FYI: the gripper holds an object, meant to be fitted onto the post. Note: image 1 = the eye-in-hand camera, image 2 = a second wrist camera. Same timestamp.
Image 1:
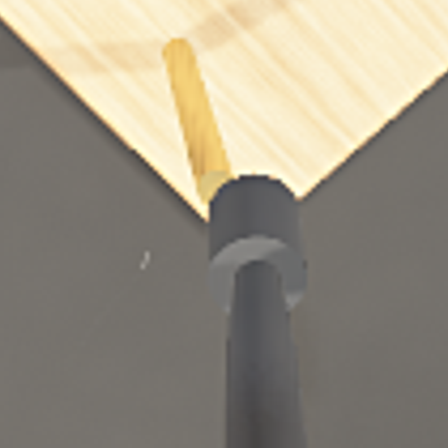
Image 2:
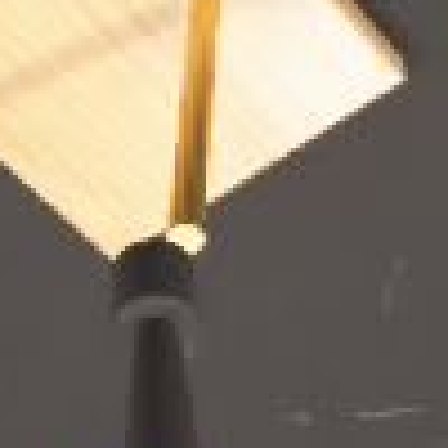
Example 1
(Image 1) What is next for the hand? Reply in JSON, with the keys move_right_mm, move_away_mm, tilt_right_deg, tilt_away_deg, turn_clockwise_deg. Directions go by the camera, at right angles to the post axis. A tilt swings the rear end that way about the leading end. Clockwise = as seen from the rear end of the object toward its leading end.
{"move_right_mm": -3.5, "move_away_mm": -1.3, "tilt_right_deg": 8, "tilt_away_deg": -9, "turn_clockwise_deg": 0}
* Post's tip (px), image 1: (216, 189)
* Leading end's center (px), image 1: (254, 213)
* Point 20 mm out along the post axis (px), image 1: (234, 250)
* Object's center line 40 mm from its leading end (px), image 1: (264, 425)
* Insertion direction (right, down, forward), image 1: [-0.09, -0.40, 0.91]
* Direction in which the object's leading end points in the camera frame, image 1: [0.00, -0.56, 0.83]
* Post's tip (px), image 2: (184, 239)
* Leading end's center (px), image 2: (153, 274)
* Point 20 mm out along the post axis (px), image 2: (176, 340)
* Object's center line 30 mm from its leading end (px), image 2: (160, 408)
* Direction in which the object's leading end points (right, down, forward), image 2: [0.00, -0.56, 0.83]
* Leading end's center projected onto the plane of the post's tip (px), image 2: (157, 236)
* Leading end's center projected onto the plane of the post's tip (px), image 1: (246, 190)
